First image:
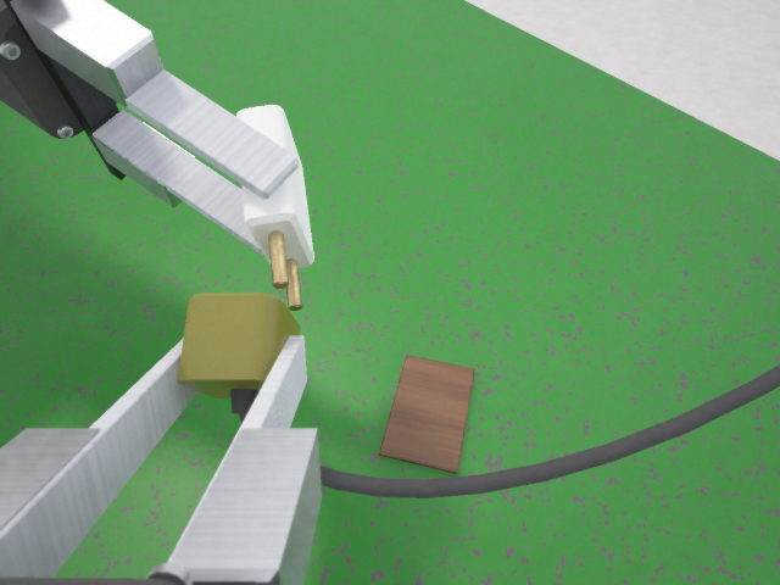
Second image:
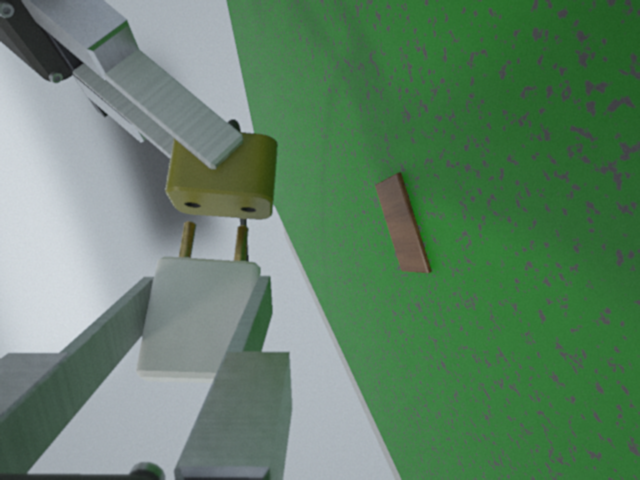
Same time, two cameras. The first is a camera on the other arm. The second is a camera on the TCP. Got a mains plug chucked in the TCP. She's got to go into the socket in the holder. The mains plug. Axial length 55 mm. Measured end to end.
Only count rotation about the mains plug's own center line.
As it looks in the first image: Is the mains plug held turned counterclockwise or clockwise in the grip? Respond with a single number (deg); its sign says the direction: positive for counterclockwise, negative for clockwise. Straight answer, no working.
10
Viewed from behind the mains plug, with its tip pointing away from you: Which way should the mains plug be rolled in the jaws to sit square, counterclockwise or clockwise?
counterclockwise
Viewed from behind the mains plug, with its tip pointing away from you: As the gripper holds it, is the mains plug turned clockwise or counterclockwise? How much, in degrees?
clockwise, 10°
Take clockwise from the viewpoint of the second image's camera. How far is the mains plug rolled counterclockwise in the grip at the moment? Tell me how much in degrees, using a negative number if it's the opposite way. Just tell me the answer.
-10
